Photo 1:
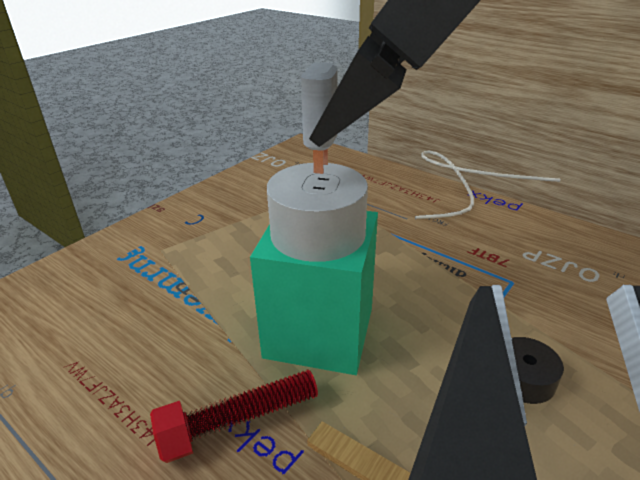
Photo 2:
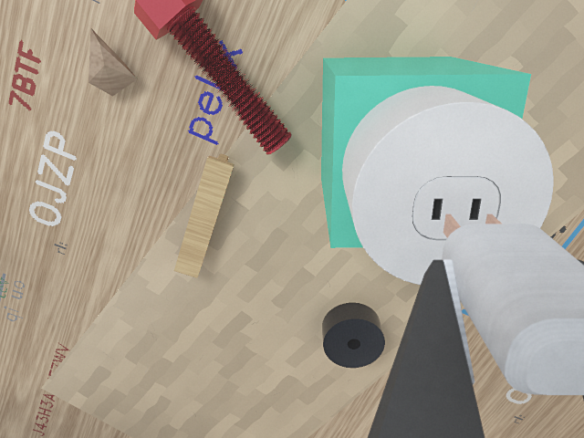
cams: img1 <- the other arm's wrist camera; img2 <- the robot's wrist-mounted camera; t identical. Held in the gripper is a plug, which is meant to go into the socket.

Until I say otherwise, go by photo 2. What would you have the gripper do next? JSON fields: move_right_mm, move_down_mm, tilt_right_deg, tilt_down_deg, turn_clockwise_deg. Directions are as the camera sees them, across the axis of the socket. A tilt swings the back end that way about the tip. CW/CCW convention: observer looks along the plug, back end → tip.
{"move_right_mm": 0.1, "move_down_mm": 0.0, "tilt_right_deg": 0, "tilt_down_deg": 0, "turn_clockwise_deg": 0}
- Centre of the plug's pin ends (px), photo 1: [321, 168]
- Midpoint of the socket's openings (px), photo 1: [321, 183]
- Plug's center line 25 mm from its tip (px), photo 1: [320, 132]
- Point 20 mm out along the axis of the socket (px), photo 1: [320, 155]
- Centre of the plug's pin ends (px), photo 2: [466, 222]
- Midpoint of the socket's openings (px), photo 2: [456, 209]
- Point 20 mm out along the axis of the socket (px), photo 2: [478, 235]
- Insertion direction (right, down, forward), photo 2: [0.02, -0.41, 0.91]
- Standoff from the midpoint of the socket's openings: 10.7 mm
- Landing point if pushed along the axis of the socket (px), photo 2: [455, 209]
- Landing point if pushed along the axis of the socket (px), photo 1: [321, 183]
